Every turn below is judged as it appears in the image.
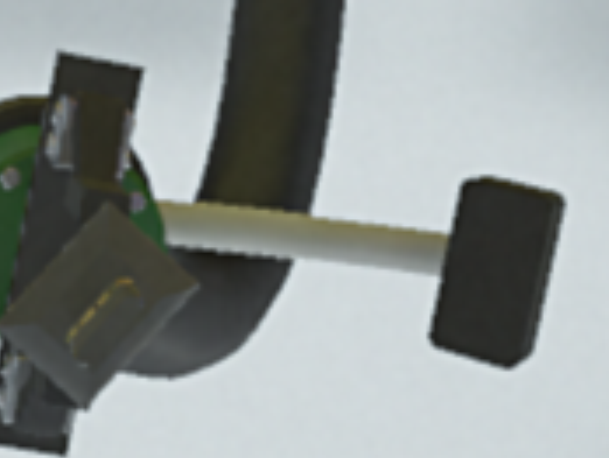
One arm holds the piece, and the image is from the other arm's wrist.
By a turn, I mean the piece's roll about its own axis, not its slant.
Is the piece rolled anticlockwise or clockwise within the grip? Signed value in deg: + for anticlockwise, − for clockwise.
-32

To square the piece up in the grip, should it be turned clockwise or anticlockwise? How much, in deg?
Anticlockwise, 32°
